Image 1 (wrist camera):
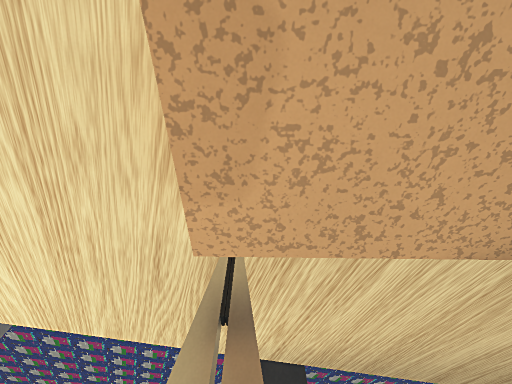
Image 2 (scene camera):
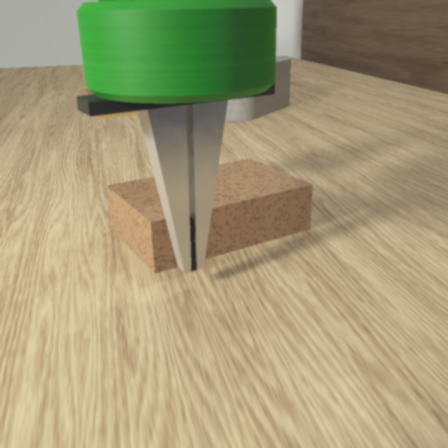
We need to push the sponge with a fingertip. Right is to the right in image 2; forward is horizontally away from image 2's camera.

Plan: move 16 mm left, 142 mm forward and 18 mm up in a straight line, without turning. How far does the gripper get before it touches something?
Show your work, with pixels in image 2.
Path of the gripper's tip: [190, 268] to [180, 156]
Height above the table: 11 mm to 29 mm
After 22 mm, a finger hits the sponge at [182, 214].
Answer: About 22 mm
